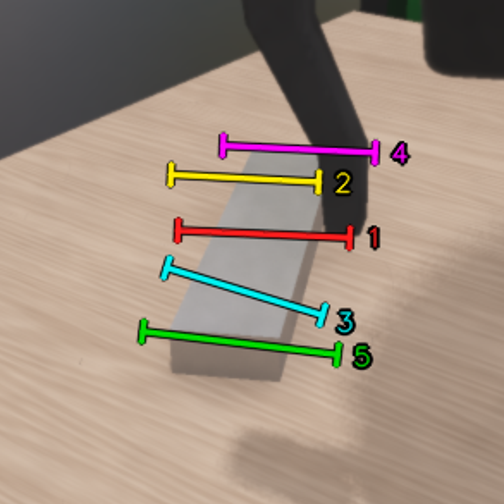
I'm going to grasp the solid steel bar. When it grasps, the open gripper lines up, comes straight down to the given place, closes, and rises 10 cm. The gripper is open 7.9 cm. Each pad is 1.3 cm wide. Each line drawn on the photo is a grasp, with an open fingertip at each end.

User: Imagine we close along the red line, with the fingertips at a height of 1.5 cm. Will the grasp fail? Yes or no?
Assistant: No
